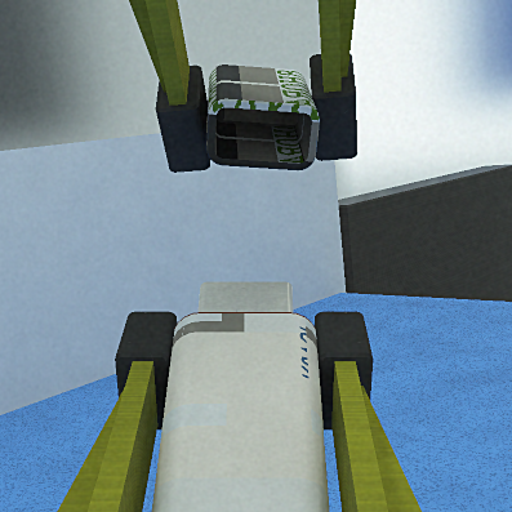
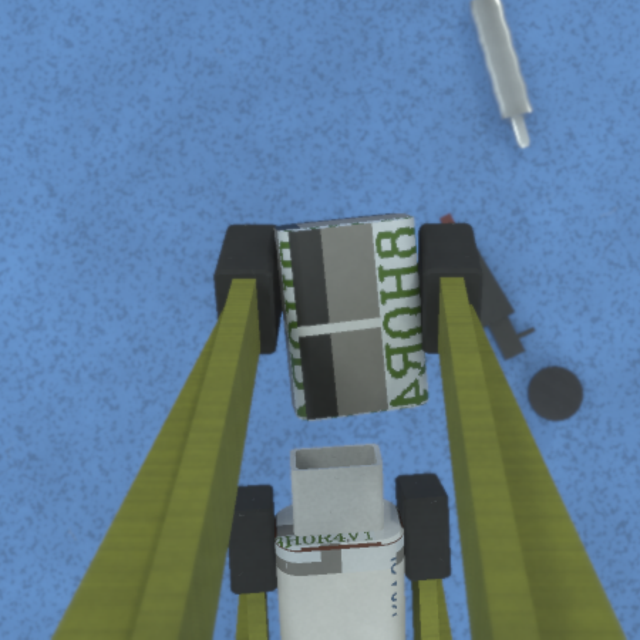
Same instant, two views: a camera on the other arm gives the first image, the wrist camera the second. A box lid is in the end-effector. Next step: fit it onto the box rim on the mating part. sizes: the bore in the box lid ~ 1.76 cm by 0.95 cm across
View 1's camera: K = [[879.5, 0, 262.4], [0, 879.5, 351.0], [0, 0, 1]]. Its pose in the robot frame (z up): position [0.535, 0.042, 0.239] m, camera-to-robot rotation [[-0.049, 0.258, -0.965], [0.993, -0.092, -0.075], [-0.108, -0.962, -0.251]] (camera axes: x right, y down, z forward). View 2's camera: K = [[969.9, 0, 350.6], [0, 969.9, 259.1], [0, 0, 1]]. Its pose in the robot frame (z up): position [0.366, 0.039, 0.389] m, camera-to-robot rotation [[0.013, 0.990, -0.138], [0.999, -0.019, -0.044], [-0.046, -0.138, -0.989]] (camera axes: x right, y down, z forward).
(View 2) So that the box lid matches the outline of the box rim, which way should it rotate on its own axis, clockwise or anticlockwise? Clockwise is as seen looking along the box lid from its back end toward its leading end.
clockwise
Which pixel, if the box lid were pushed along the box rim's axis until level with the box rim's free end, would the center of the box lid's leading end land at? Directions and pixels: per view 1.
x=262, y=191
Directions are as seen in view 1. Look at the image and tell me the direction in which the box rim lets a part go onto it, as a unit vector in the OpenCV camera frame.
[0.00, 0.63, -0.77]
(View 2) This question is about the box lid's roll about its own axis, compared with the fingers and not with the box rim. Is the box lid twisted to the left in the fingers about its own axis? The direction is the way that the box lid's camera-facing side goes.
no
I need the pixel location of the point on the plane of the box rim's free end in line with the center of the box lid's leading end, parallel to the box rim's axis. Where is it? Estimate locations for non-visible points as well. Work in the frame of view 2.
x=363, y=522
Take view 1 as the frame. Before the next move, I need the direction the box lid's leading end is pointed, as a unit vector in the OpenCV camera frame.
[0.05, 0.50, -0.86]
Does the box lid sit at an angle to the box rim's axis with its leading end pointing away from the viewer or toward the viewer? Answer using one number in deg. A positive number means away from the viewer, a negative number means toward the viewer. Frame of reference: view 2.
-9
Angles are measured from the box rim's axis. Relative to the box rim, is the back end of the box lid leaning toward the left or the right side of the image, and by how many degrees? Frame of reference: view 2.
Toward the left side, 3 degrees
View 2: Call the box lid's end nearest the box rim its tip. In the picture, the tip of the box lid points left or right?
right
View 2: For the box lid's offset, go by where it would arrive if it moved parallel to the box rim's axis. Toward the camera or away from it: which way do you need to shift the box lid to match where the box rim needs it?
Away
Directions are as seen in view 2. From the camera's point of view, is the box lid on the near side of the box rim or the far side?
The near side.
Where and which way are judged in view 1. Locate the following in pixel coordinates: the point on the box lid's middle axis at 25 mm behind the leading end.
x=257, y=101
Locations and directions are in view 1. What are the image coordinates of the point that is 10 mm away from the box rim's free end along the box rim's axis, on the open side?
x=247, y=270
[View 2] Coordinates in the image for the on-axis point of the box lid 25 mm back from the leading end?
x=345, y=244
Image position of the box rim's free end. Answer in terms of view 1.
x=246, y=301
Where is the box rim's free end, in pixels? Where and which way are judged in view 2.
x=335, y=457
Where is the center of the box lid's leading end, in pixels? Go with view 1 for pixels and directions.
x=262, y=136
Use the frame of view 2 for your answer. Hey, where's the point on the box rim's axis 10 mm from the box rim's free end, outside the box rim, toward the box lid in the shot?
x=333, y=407
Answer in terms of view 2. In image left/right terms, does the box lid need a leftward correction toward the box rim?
Yes
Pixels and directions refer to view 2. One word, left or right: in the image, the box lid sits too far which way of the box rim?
right
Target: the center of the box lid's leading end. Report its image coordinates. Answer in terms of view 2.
x=359, y=403
